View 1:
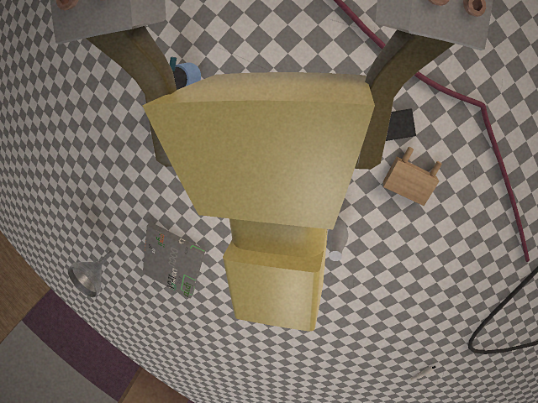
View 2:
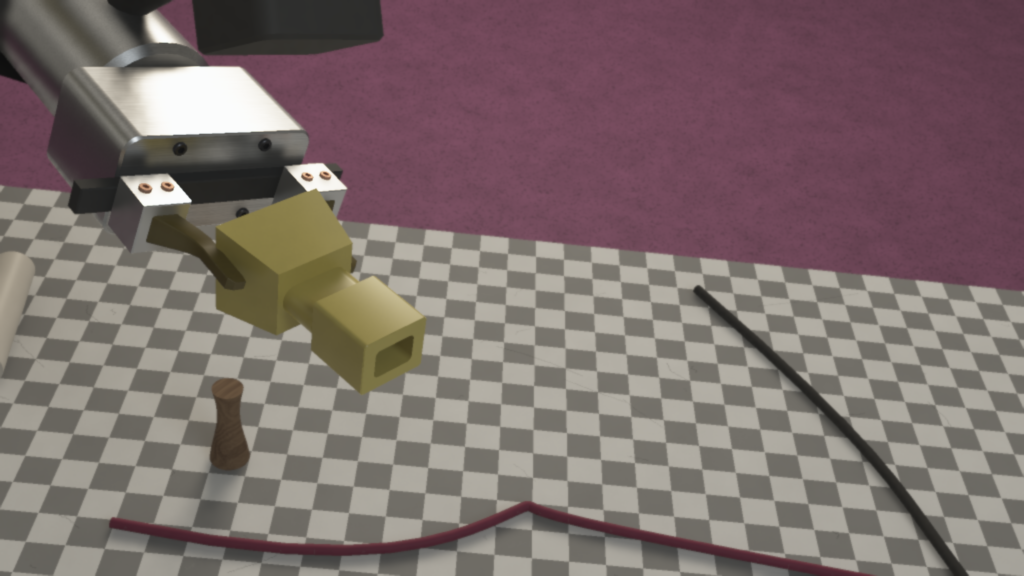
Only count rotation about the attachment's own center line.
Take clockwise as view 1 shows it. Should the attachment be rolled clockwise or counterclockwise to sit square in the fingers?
Counterclockwise
